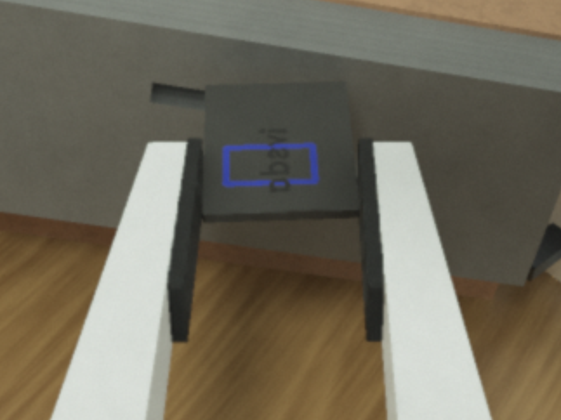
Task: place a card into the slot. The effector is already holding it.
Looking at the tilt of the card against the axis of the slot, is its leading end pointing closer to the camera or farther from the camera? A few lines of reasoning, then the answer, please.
If it were straight, the card would be seen about 35° from end-on
It's seen about 38° from end-on
Its rear end leans 38 - 35 = 3° farther from the camera, so its leading end points closer to the camera
Answer: Closer
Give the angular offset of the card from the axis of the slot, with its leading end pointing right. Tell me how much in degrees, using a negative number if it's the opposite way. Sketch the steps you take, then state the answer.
Leading end at (276, 87)
30 mm back along its center line: (281, 207)
If it were straight, that would be at (270, 199)
The difference has a component of 11.9 px right
At about 6.53 px/mm, that's 11.9 / 6.53 = 1.8 mm
Its rear end leans asin(1.8 / 30) = 3° that way, so its leading end points left
Answer: -3
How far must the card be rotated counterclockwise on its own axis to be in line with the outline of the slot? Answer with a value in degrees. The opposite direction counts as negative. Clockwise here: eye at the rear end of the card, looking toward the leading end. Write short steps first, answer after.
Across its leading end, its midline runs from (205, 89) to (345, 85)
Matched to the slot, that would run from (206, 78) to (344, 95)
So it's rolled about 10° counterclockwise
Answer: -10
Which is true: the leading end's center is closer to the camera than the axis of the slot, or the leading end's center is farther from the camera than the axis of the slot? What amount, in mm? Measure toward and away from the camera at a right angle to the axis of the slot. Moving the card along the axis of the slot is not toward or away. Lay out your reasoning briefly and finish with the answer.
Leading end at (276, 87), slot at (225, 104)
Gap along the axis ≈ 3.0 mm
Pushed straight in, it lands at (276, 77)
Its miss has a component of 30.7 px closer to the camera
Scale that way ≈ 4.69 px/mm
Offset = 30.7 / 4.69 = 6.5 mm
Answer: 6.5 mm closer
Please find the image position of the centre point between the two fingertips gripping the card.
(280, 164)
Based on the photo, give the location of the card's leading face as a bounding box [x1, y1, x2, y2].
[205, 80, 346, 93]
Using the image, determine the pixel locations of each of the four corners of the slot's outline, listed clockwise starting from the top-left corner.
(152, 82), (301, 105), (296, 125), (149, 102)
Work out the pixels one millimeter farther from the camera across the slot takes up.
4.6
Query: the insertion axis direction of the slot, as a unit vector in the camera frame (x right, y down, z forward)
[-0.01, -0.60, 0.80]
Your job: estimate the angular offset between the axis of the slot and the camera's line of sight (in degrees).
36
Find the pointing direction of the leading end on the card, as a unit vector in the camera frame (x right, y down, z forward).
[-0.06, -0.65, 0.76]
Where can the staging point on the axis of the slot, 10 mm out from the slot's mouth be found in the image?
(221, 138)
